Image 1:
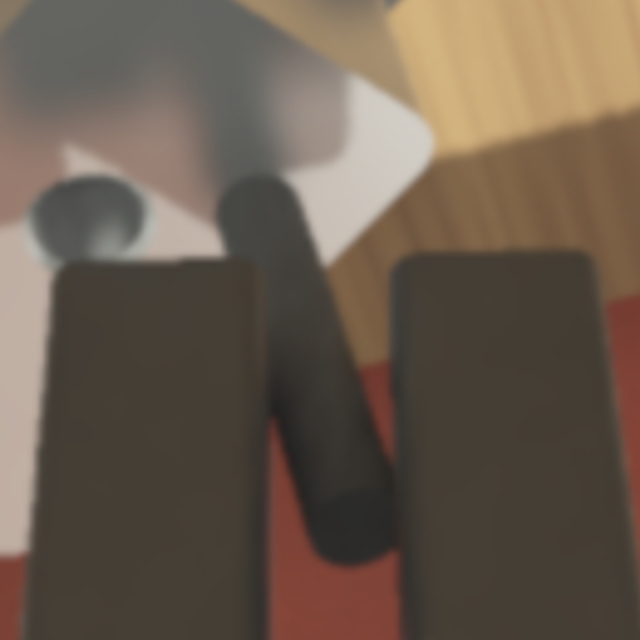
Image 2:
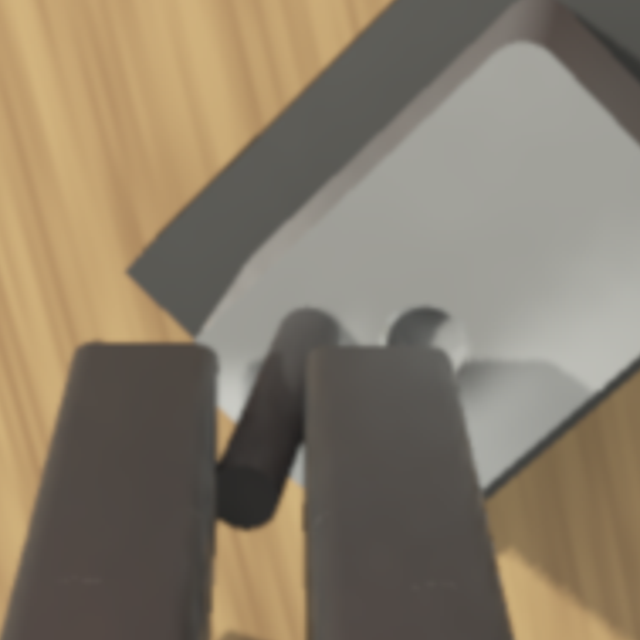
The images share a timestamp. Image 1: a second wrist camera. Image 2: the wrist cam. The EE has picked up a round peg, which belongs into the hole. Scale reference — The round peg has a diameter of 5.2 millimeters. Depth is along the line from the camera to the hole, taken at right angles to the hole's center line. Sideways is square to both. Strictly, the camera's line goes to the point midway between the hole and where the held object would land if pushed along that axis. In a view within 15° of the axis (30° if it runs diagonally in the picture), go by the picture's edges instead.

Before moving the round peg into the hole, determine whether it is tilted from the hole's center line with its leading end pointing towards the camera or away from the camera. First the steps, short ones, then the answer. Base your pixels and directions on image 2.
If it were straight, the round peg would be seen about 20° from end-on
It's seen about 25° from end-on
Its rear end leans 25 - 20 = 5° away from the camera, so its leading end points towards the camera
=> Towards
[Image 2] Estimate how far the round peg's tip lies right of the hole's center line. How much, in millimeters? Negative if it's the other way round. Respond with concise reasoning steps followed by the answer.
Leading end at (308,336), hole at (425,347)
Gap along the axis ≈ 0.4 mm
Pushed straight in, it lands at (309,334)
Its miss has a component of 111.7 px left
Scale that way ≈ 12.2 px/mm
Offset = 111.7 / 12.2 = 9.2 mm
=> -9.2
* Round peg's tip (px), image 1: (258,212)
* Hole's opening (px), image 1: (90,226)
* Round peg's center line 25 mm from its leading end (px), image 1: (344,483)
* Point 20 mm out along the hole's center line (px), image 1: (141,468)
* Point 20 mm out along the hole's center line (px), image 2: (397,433)
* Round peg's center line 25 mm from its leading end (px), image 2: (252,474)
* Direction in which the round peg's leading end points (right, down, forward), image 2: [0.17, -0.41, 0.90]
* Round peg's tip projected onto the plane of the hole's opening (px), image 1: (257,208)
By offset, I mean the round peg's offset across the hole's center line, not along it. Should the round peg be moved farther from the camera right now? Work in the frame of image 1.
No
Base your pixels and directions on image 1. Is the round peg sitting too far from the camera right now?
Yes
